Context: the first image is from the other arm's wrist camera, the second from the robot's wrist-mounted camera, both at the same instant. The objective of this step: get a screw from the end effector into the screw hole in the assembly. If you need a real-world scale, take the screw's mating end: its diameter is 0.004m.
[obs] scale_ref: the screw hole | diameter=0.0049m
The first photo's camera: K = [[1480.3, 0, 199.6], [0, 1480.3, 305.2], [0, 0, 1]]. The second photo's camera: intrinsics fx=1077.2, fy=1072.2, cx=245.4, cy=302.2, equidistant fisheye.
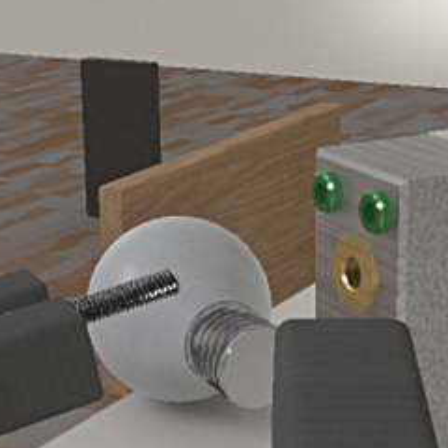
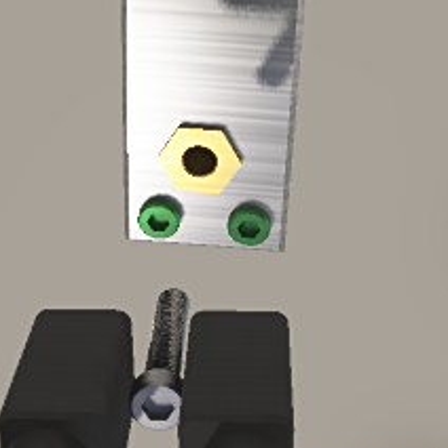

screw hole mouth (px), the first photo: [351, 273]
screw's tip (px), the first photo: [174, 280]
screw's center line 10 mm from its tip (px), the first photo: [107, 303]
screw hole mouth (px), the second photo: [199, 161]
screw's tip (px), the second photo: [173, 301]
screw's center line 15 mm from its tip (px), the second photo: [164, 363]
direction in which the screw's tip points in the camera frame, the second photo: [0.01, -0.46, 0.89]
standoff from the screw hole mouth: 28.4 mm
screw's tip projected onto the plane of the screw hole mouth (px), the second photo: [198, 181]
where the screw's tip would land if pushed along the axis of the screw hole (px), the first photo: [351, 251]
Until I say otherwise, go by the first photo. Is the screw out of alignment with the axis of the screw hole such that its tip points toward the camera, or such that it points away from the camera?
toward
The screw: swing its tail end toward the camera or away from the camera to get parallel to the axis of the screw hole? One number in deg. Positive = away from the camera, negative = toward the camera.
-6
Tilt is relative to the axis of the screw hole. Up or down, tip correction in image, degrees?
Down 9°
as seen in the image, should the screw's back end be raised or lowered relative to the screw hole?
it should be raised.
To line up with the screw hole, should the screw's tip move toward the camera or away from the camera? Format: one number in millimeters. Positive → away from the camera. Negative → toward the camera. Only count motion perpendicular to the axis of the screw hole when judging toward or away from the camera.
1.1
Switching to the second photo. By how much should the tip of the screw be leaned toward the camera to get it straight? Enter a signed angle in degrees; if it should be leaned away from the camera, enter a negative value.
11°
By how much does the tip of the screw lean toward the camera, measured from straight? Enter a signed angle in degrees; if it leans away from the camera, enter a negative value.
-11°
